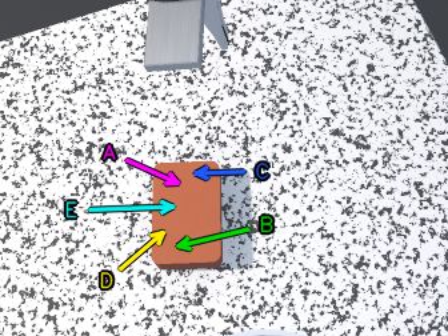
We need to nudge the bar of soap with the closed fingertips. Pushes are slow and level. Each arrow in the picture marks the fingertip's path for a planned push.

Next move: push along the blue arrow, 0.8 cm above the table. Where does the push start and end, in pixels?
From (243, 171) to (196, 173)

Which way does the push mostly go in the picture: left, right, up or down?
left

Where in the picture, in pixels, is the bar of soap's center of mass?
(187, 215)

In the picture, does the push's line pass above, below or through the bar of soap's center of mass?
Above it

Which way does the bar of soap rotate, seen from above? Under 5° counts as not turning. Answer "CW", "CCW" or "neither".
CCW
